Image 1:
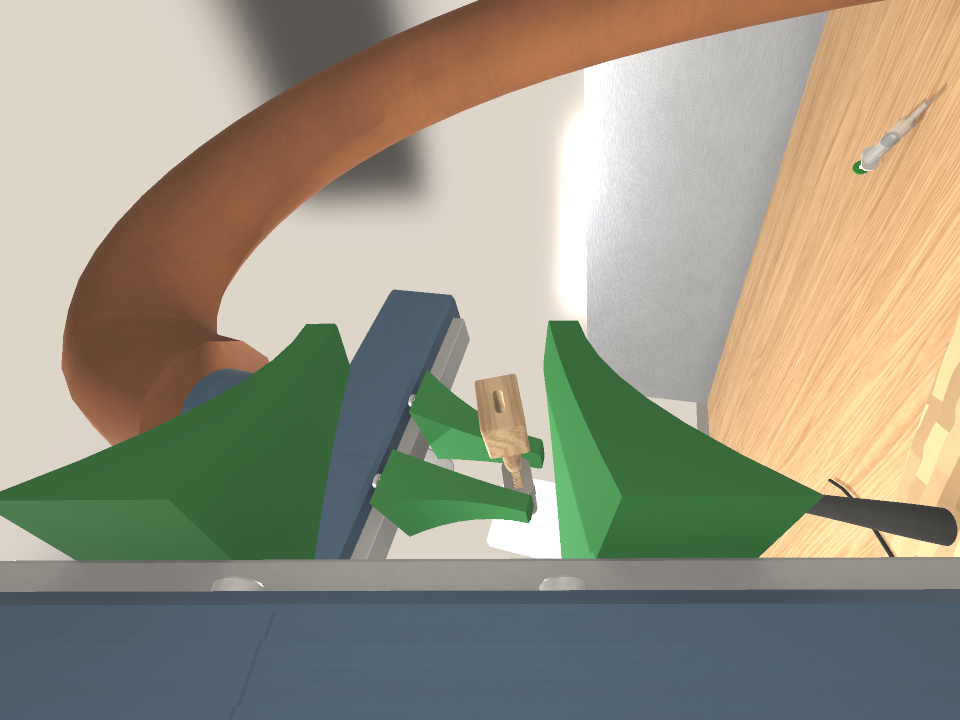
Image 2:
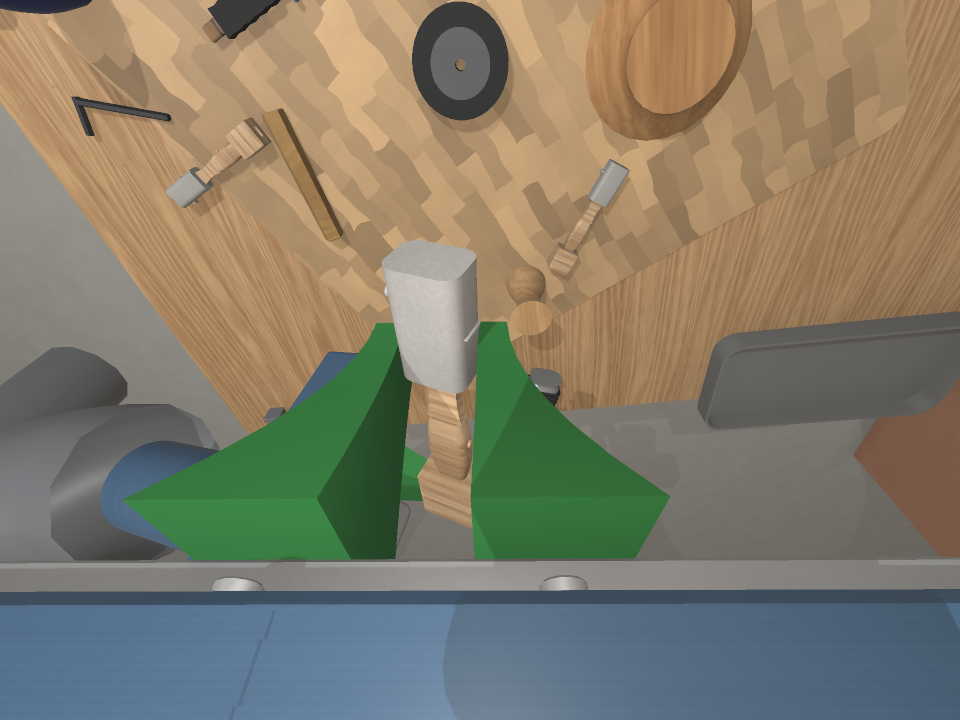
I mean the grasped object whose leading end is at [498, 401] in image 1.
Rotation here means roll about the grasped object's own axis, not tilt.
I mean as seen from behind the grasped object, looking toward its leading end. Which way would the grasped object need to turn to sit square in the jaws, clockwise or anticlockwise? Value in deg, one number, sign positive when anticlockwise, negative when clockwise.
23
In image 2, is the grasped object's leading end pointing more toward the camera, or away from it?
Away
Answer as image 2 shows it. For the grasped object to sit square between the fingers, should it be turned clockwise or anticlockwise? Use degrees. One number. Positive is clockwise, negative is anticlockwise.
-23
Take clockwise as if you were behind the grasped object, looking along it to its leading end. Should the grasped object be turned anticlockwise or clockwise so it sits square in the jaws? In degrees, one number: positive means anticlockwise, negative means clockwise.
23
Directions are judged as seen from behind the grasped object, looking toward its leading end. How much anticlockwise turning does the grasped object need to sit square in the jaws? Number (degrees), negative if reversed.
23
